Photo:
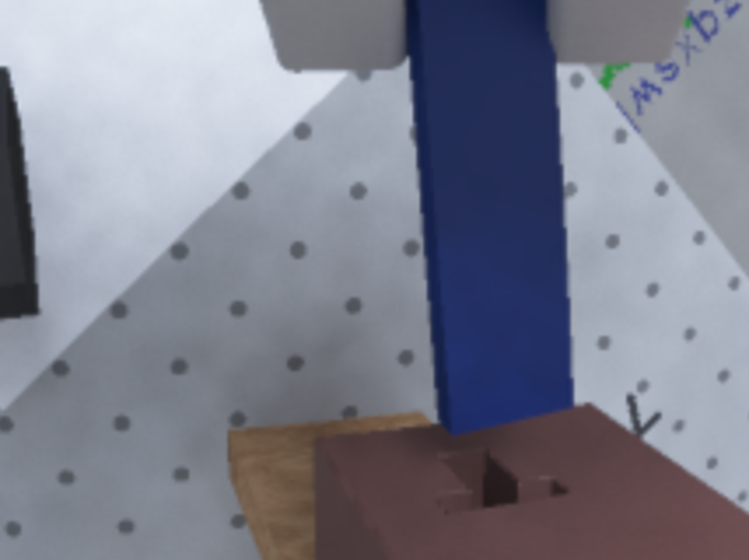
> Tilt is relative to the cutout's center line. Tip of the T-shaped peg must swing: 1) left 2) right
1
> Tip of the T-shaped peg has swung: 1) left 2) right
2
